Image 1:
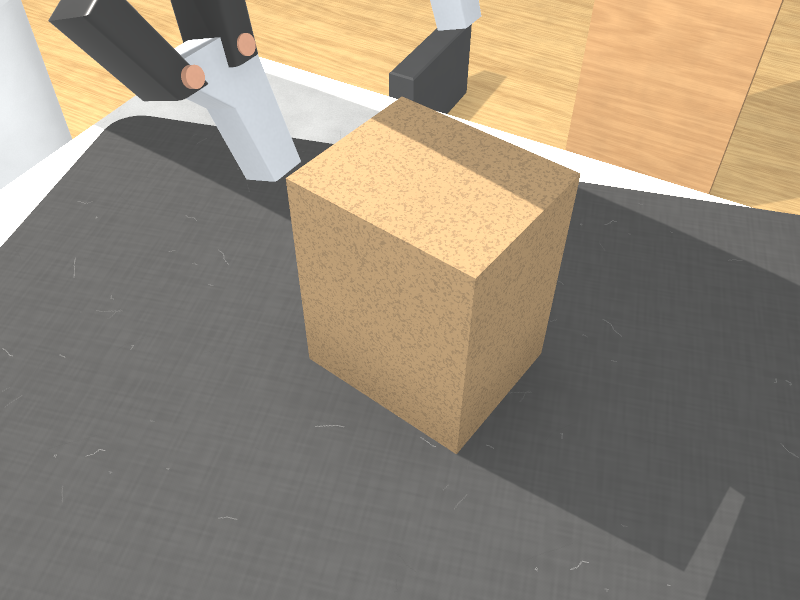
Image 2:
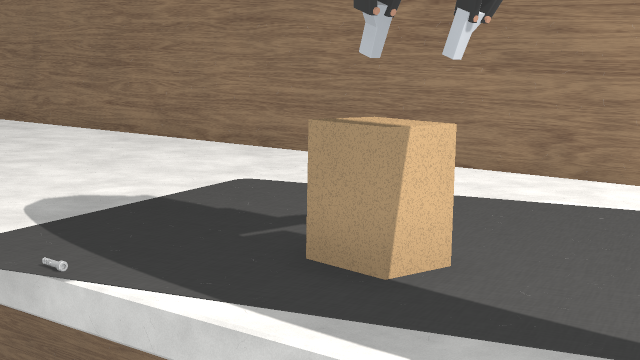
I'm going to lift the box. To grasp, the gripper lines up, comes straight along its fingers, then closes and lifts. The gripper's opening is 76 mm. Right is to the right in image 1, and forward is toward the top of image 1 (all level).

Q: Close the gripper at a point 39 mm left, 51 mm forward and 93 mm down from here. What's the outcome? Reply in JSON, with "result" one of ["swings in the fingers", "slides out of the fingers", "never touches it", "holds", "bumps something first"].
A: {"result": "never touches it"}
